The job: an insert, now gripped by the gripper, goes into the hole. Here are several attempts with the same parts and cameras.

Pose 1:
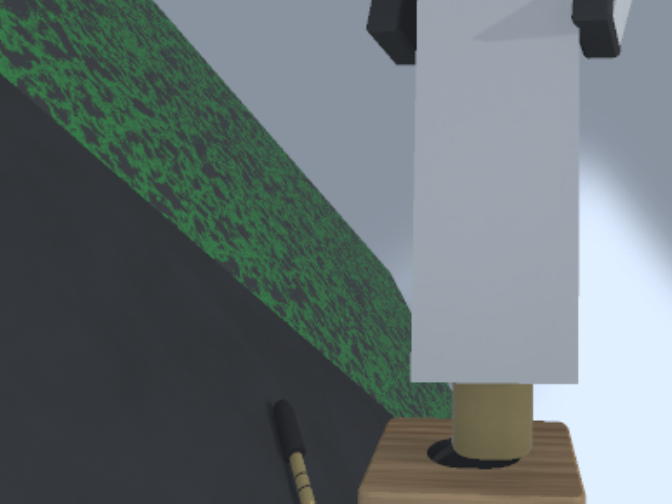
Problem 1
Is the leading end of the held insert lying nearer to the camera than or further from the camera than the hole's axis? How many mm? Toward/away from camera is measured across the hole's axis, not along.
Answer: 0.9 mm nearer

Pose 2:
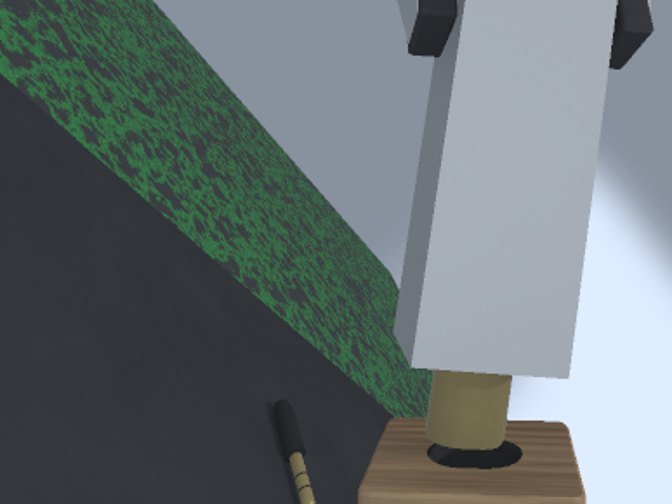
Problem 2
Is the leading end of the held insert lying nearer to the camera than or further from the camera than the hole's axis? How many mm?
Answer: 0.5 mm nearer

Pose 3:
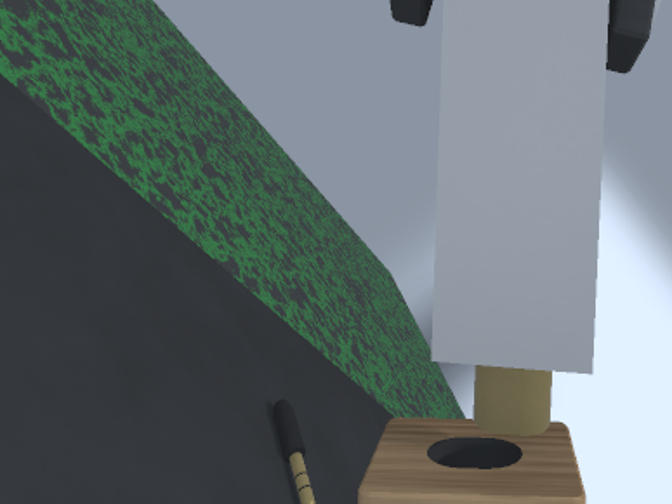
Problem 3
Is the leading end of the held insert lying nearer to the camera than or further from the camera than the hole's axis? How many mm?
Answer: 3.1 mm further

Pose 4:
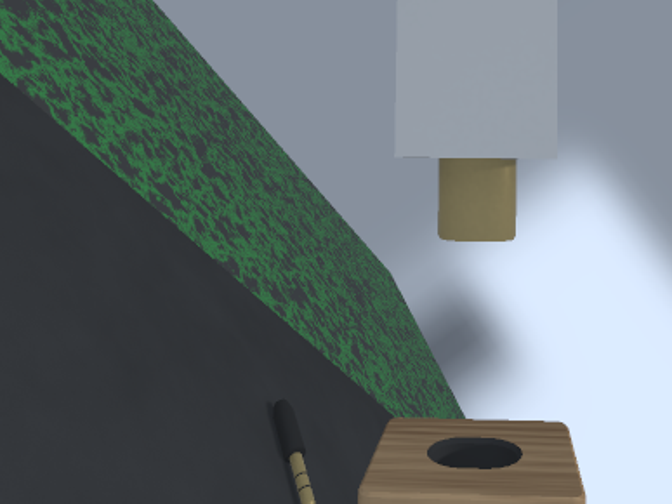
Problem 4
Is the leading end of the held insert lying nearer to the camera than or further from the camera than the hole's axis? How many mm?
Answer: 0.0 mm

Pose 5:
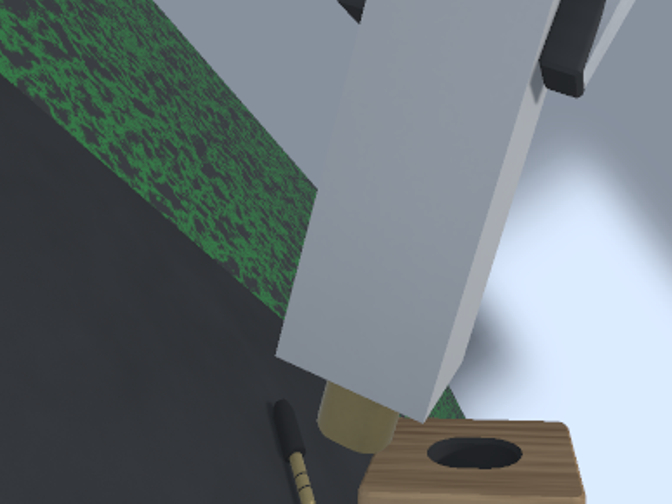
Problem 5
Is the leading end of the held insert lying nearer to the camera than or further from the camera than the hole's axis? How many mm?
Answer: 2.4 mm further
